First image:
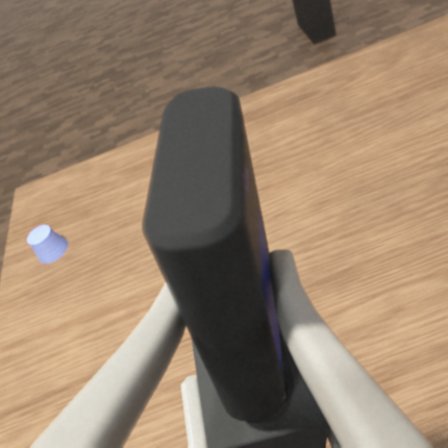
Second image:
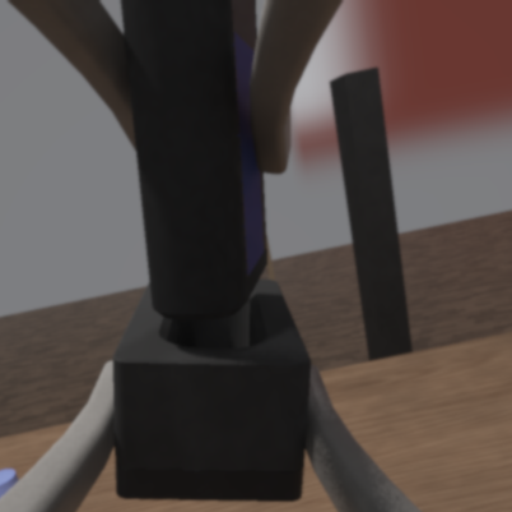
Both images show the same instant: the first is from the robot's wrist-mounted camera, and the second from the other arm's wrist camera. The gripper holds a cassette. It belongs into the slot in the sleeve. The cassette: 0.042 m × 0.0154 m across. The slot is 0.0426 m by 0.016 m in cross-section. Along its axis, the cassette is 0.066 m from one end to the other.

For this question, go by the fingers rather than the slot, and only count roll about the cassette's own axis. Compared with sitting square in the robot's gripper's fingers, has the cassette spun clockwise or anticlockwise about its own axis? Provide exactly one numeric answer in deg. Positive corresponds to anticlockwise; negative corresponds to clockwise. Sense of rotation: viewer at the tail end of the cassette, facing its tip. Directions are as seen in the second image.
0

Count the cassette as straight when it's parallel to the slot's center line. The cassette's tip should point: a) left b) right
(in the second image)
a

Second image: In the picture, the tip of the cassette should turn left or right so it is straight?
left

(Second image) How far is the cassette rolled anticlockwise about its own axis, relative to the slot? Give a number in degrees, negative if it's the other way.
-11

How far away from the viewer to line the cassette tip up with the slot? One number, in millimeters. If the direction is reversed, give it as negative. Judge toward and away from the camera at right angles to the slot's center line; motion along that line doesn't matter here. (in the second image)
6.0

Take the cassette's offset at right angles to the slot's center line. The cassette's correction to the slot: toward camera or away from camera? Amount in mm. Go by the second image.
Away from camera, 6.0 mm.

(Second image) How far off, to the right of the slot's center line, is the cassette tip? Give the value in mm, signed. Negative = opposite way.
0.7

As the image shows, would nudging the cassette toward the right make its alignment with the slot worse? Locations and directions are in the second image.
Yes
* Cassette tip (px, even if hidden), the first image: (252, 341)
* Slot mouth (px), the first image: (246, 334)
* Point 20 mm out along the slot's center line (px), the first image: (241, 292)
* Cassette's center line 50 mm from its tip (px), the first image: (214, 212)
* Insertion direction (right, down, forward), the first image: [0.06, 0.73, 0.68]
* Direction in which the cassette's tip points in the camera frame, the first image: [0.15, 0.70, 0.69]
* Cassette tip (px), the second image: (217, 288)
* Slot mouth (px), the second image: (213, 309)
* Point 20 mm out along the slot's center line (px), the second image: (215, 207)
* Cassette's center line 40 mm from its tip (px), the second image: (201, 55)
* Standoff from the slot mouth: 5.8 mm
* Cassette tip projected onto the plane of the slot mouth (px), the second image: (217, 318)
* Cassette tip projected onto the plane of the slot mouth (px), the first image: (253, 353)
